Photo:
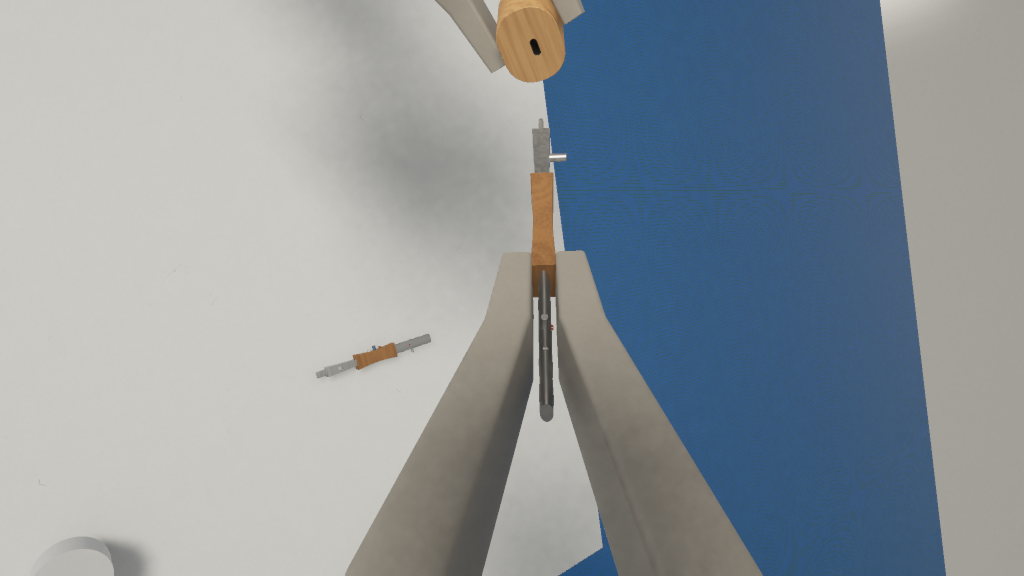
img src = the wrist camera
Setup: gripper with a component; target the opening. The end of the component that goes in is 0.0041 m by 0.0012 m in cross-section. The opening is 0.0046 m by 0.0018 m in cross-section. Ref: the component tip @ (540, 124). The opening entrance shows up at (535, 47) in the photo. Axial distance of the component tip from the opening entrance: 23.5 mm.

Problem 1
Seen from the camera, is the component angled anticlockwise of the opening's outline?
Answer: No
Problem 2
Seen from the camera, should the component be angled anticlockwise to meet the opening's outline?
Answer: Yes
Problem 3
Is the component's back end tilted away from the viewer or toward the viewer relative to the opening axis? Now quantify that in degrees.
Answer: 0°
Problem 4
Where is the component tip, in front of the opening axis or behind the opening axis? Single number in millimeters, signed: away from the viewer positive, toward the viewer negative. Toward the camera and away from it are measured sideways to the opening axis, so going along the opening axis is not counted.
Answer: 9.0
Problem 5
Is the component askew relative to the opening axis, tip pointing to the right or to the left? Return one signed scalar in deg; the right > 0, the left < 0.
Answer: 0
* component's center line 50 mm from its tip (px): (543, 266)
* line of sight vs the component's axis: 33°
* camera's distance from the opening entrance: 16.5 cm
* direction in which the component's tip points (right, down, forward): [0.02, -0.77, 0.64]
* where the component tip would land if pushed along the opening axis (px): (539, 77)
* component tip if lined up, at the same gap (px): (535, 93)
